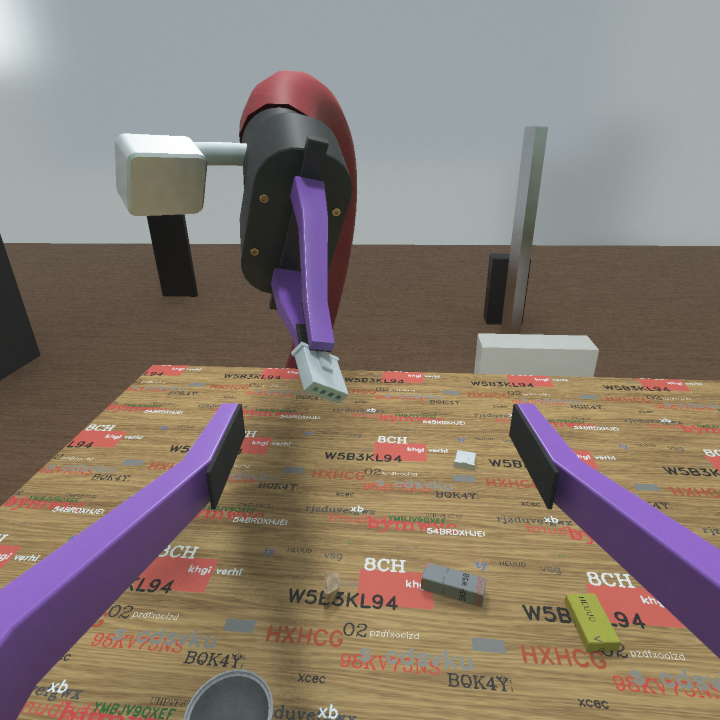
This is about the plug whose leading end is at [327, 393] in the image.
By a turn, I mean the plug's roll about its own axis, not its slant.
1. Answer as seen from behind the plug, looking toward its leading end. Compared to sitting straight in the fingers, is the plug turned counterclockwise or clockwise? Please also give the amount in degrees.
counterclockwise, 26 degrees
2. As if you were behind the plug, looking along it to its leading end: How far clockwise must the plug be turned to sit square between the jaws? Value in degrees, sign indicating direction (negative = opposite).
+26
